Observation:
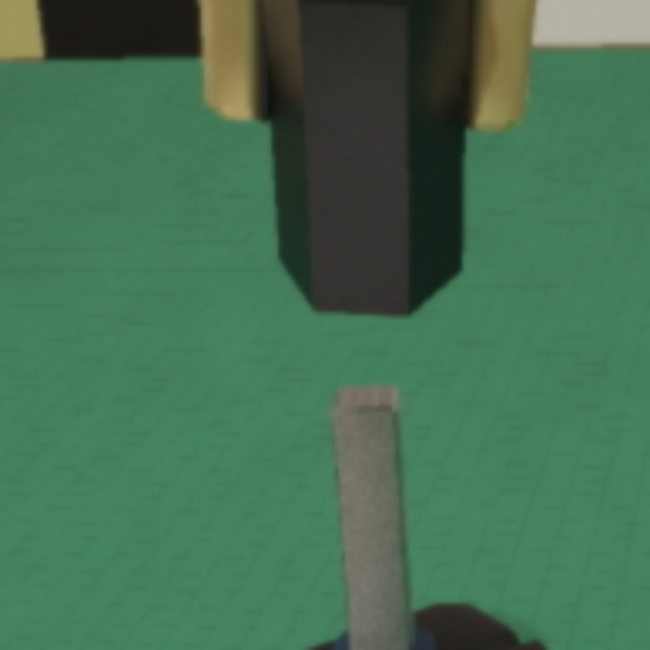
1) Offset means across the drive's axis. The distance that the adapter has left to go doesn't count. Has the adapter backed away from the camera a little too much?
No
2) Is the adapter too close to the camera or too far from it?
Too close
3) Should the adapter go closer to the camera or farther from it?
Farther
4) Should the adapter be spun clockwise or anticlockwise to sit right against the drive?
clockwise
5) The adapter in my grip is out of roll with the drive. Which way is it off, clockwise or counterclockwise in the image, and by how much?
Counterclockwise, by 26°.
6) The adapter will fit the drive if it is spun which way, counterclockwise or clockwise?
clockwise
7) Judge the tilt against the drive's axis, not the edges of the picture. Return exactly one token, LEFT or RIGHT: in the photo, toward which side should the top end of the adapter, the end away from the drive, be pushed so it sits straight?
LEFT
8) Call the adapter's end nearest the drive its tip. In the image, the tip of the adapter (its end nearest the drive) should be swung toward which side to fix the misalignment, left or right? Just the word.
right
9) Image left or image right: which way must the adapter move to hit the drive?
Image left
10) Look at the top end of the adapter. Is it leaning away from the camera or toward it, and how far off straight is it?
Toward the camera, 20 degrees
